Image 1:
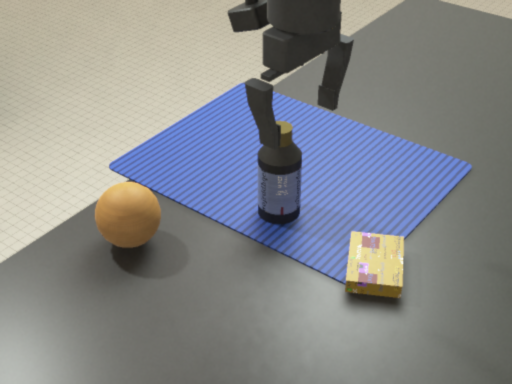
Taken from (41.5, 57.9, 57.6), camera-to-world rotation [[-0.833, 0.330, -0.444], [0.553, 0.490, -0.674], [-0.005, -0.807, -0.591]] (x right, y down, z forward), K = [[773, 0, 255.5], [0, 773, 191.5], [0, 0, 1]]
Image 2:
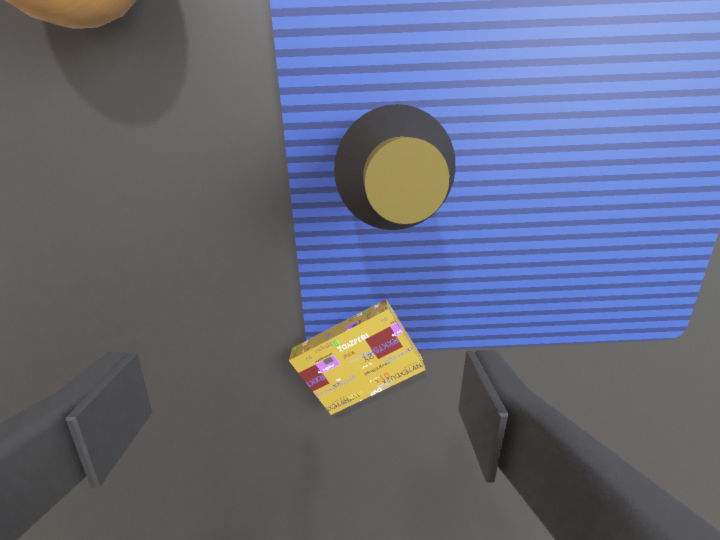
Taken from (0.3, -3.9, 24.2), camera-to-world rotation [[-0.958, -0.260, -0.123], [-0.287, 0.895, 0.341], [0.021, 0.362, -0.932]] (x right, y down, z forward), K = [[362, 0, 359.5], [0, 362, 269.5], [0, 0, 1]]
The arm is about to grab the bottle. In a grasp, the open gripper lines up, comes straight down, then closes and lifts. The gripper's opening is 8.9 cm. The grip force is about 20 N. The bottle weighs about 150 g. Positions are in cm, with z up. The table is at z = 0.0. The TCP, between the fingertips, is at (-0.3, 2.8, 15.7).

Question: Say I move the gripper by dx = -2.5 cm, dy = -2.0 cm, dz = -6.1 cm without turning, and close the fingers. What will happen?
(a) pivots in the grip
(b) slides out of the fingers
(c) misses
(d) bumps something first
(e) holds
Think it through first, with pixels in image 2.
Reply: Open fingertips: (287, 266) and (493, 266)
Their height above the table: 9.6 cm
Way in: clear.
Between the pads: nothing. They close 1.2 cm to the side of it.
Answer: c
